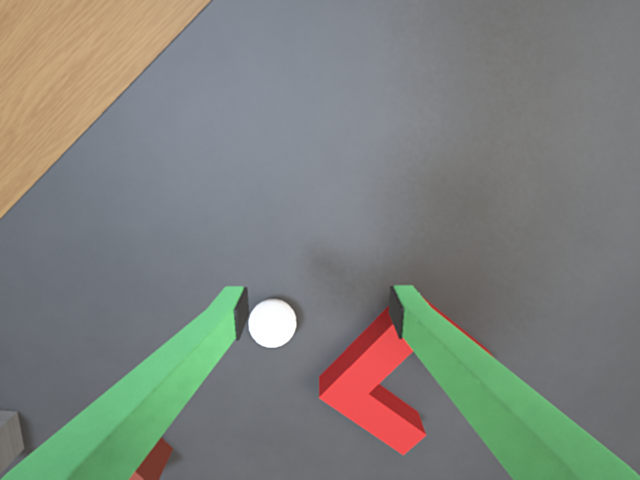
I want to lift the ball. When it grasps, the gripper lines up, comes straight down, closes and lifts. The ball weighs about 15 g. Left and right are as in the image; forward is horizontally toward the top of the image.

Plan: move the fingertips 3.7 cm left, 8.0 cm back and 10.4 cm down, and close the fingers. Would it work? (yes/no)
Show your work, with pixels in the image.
Open fingertips: (232, 332) and (310, 331)
Their height above the table: 2.0 cm
Way in: clear.
The fingers overlap it by 1.6 cm from their tips.
Width at the pads: 3.5 cm
Once gripped, the pads press on it about 10° from head-on.
Weight: about 15 g
Center of mass: (272, 322), 0.7 cm horizontally from the middle of where it's gripped
The pads can hold that.
Answer: yes

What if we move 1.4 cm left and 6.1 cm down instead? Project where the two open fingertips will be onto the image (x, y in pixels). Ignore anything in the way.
(245, 253) and (346, 252)

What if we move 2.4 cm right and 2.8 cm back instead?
(304, 354) and (437, 353)
